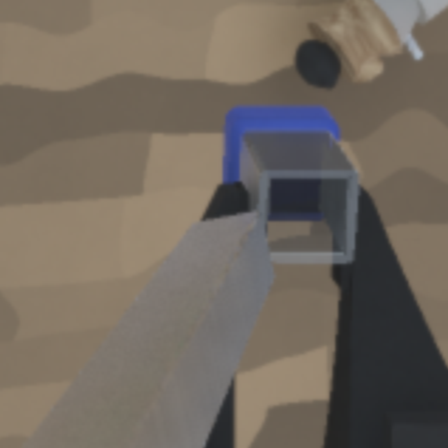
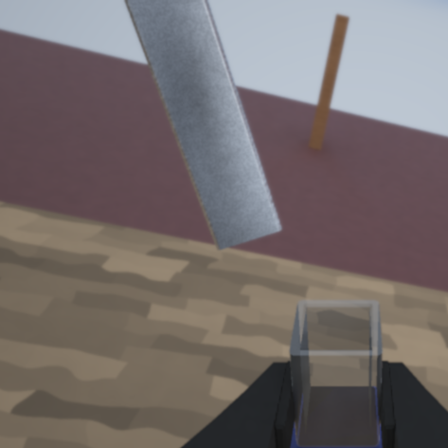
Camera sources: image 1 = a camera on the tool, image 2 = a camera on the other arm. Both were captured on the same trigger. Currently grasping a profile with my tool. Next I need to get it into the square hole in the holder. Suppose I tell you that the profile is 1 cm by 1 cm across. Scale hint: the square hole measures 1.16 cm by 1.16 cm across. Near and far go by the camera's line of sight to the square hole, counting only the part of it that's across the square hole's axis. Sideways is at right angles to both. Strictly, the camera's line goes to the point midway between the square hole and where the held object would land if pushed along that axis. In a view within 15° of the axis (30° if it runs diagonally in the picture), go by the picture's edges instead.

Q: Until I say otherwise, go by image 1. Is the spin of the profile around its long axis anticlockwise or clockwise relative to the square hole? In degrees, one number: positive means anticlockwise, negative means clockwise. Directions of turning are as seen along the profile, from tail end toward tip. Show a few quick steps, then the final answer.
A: Across its tip, its midline runs from (197,257) to (268,245)
Matched to the square hole, that would run from (196,249) to (268,254)
So it's rolled about 15° anticlockwise
So: 15

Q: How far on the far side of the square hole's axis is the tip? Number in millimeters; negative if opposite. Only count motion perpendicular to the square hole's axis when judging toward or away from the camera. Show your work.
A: Image 1: tip at (232,251), square hole at (307,216)
Image 2: tip at (249,231), square hole at (337,325)
Let g be the gap along the axis, d the offset away from image 1's camera, and s the offset to the right in image 1
s ≈ -11.8 mm
In image 1 it looks -0.4 mm out along the axis: 0.38 g + 0.92 d + 0.06 s = -0.4
In image 2 it looks 14.8 mm out along the axis: 0.78 g - 0.57 d + 0.24 s = 14.8
Solving: g = 17.6 mm, d = -6.9 mm
So: -6.9

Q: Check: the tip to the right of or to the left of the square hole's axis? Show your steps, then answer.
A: Tip at (232,251), square hole at (307,216)
Gap along the axis ≈ 17.6 mm
Pushed straight in, it lands at (217,209)
Its miss has a component of 79.2 px to the left
Scale that way ≈ 6.71 px/mm
Offset = 79.2 / 6.71 = 11.8 mm
So: left

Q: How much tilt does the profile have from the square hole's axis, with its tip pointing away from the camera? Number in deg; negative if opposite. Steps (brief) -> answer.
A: Tip at (232,251)
50 mm back along its center line: (175,350)
If it were straight, that would be at (293,420)
The difference has a component of 101.0 px nearer to the camera
At about 8.48 px/mm, that's 101.0 / 8.48 = 11.9 mm
Its tail end leans asin(11.9 / 50) = 14° that way, so its tip points further from the camera
So: 14

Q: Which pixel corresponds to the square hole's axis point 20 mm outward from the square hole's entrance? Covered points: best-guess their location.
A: (333,266)

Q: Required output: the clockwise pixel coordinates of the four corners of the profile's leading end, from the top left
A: (190,223), (260,210), (275,280), (205,292)

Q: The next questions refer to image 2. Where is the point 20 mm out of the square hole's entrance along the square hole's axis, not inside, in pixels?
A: (335,220)

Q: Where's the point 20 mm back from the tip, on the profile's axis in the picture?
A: (205,105)

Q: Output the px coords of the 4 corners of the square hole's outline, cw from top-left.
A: (306,305), (370,305), (372,348), (299,348)

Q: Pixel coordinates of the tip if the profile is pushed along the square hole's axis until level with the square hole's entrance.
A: (258,321)

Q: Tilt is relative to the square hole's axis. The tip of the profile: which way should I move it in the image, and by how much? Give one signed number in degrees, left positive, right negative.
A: 13°

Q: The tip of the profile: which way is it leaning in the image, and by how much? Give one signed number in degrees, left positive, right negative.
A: -13°
